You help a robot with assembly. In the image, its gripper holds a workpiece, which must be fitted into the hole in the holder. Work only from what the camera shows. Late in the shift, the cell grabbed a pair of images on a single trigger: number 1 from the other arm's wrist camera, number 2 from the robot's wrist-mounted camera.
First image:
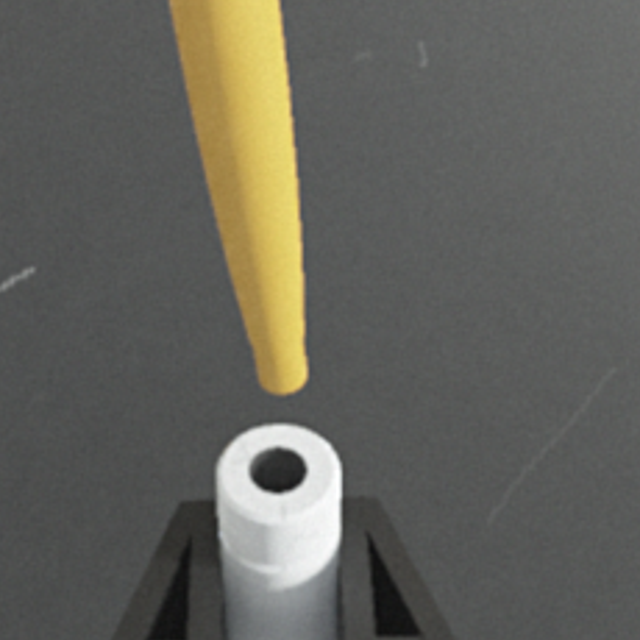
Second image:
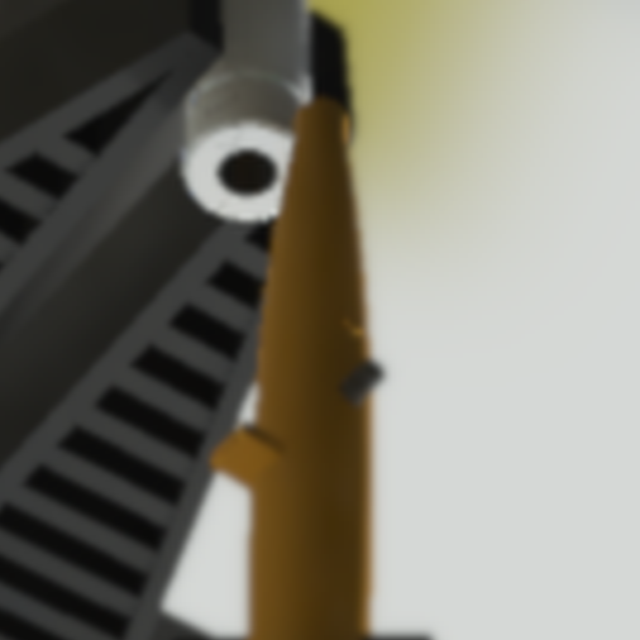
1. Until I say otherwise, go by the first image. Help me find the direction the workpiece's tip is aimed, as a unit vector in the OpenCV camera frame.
[0.11, 0.84, 0.53]
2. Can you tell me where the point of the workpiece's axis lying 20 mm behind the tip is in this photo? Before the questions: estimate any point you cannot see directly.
(252, 183)
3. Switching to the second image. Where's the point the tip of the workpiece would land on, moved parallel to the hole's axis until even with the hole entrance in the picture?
(320, 107)
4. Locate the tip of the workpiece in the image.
(321, 120)
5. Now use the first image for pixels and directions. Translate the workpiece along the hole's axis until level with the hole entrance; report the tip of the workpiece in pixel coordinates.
(283, 389)
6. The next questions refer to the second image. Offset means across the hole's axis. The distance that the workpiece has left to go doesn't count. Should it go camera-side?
No.
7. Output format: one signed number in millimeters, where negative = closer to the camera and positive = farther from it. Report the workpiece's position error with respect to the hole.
-6
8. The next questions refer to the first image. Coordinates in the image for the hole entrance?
(277, 470)
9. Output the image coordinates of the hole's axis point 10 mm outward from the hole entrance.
(276, 384)
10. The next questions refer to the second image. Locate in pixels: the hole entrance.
(247, 173)
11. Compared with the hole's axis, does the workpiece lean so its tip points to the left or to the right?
Right
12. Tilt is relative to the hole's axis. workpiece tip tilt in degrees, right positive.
1.8
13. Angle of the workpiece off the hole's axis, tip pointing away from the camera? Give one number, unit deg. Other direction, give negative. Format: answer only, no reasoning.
+7.3
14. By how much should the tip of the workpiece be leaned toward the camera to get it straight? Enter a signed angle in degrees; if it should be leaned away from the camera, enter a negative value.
7.3°
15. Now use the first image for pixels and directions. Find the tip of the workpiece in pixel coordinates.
(282, 377)
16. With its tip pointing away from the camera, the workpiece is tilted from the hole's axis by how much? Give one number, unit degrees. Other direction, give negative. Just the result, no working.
-4.7
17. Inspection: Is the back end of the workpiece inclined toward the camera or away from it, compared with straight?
The back end is inclined 4.7° away from the camera.
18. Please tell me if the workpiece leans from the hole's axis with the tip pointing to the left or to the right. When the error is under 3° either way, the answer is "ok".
Right
